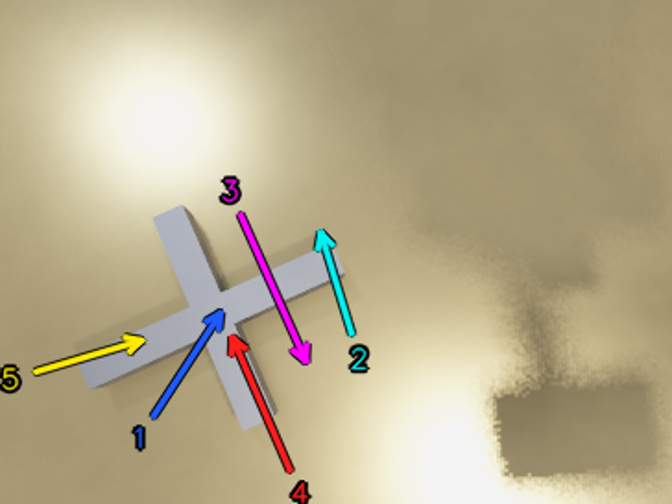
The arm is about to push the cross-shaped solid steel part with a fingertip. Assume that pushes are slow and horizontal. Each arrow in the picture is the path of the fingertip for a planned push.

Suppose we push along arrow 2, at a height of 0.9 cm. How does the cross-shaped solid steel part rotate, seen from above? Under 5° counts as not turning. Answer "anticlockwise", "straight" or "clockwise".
anticlockwise
